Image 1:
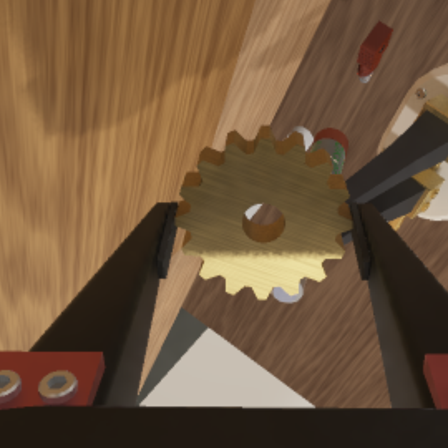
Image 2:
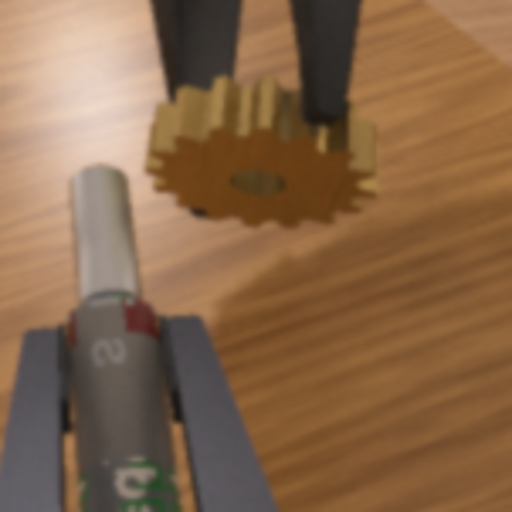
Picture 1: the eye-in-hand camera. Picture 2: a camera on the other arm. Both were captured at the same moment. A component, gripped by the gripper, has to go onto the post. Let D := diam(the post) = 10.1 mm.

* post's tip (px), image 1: (284, 293)
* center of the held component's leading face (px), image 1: (263, 206)
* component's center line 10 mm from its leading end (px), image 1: (263, 223)
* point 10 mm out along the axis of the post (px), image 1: (277, 316)
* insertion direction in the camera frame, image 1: [0.24, -0.56, 0.80]
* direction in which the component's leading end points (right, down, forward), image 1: [0.02, -0.42, 0.91]
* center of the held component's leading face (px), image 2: (257, 182)
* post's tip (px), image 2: (97, 175)
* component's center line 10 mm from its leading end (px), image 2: (261, 136)
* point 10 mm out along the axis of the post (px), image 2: (93, 128)
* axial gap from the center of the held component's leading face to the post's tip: 6.2 mm
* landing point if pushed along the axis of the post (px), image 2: (264, 210)
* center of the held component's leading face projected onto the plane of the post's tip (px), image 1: (268, 193)

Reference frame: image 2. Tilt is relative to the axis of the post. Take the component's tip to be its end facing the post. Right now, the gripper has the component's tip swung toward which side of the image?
Left

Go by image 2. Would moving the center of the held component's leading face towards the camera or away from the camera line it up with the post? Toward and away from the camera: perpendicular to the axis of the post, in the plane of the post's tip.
towards

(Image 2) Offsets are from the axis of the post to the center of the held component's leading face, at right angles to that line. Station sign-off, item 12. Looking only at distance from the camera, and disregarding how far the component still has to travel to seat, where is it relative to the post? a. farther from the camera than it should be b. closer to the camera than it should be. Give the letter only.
a

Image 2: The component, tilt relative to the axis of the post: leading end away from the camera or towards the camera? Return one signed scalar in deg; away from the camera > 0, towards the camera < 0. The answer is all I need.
+7

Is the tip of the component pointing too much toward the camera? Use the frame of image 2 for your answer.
No

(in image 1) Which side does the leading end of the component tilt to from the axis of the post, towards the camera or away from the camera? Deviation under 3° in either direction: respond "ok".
away

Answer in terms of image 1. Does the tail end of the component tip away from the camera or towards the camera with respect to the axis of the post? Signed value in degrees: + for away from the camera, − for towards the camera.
-13
